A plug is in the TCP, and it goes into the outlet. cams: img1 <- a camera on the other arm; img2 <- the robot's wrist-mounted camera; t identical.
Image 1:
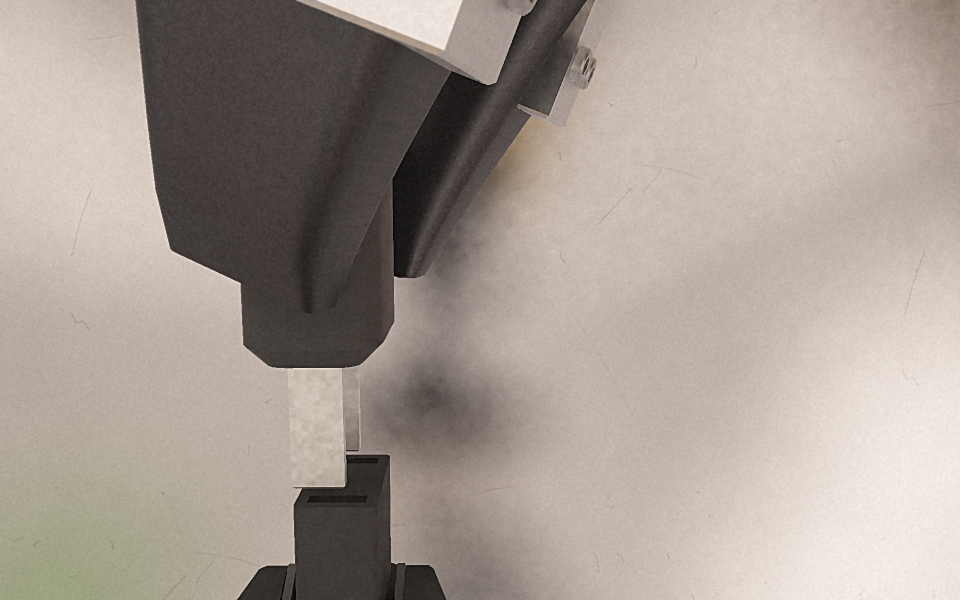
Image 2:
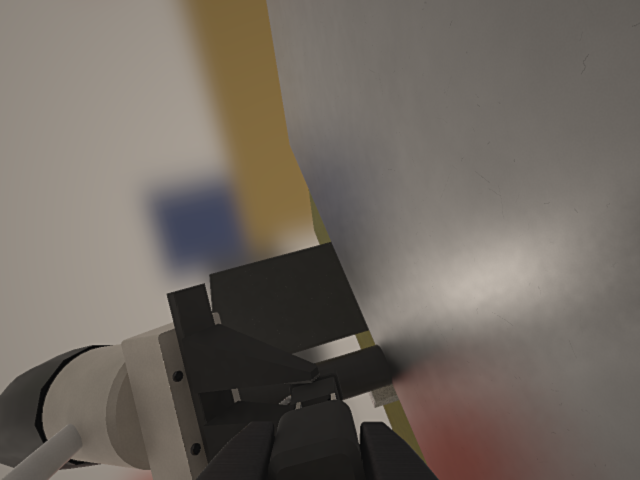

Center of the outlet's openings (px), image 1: (345,478)
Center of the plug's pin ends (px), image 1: (329,467)
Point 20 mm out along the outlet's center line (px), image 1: (342,324)
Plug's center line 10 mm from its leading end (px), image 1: (326,392)
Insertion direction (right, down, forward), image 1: [-0.01, 0.99, 0.15]
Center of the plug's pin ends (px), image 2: (317,406)
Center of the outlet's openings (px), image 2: (315,412)
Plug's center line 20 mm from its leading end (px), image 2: (317,434)
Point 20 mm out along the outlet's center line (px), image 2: (315,441)
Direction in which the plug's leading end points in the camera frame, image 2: [0.01, 0.05, 1.00]
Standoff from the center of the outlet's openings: 1 mm
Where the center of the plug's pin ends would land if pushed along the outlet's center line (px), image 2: (317,404)
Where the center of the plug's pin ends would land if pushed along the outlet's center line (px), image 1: (329,474)

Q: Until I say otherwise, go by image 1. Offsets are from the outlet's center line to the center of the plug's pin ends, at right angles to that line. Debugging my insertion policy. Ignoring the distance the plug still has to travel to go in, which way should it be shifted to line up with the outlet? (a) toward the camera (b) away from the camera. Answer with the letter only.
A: a

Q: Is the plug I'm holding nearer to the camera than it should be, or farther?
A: It's farther than it should be.

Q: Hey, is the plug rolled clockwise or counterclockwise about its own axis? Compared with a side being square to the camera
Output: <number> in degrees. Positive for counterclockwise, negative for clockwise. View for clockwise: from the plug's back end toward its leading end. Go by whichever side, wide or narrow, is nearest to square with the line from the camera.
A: -11

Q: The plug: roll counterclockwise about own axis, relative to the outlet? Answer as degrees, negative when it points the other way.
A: 0

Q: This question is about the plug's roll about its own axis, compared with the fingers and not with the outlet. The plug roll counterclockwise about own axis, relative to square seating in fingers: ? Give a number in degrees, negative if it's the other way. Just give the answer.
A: 15

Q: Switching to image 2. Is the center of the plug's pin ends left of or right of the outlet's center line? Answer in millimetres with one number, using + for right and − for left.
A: 1

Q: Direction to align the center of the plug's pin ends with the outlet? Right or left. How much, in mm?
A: 1 mm left

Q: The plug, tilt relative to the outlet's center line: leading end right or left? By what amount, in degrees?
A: 0°
